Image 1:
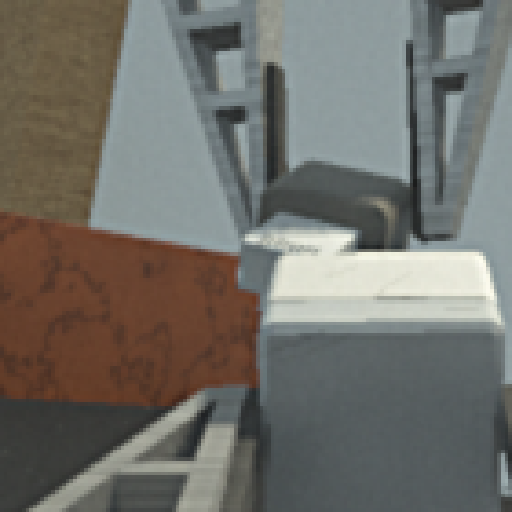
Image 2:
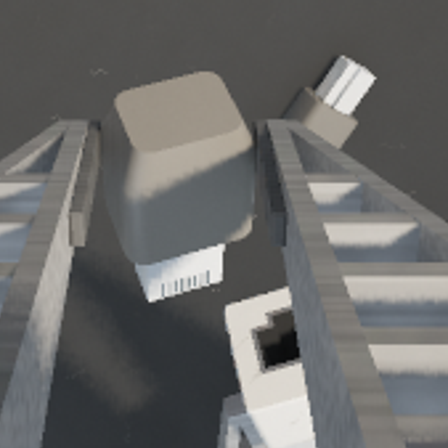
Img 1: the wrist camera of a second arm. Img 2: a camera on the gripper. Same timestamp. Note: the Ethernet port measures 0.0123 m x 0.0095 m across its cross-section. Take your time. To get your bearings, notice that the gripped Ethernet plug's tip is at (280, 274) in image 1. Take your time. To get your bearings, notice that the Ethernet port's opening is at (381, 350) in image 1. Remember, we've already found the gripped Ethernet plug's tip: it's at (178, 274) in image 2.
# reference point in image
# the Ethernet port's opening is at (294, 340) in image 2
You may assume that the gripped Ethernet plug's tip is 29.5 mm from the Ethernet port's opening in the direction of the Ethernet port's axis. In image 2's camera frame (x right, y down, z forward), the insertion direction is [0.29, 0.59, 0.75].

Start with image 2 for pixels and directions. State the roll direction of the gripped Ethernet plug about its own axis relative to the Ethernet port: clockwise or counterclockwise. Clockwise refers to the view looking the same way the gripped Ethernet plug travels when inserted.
counterclockwise
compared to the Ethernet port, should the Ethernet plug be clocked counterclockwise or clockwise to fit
clockwise
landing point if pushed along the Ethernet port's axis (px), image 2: (224, 360)
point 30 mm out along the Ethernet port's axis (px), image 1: (380, 272)
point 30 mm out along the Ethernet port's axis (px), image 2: (256, 248)
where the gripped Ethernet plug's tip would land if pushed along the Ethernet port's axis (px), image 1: (264, 351)
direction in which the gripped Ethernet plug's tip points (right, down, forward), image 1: [-0.29, 0.40, -0.87]
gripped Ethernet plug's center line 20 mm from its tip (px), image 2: (178, 192)
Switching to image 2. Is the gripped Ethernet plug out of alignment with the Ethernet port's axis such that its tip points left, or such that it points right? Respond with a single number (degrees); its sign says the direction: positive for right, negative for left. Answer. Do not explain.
-16
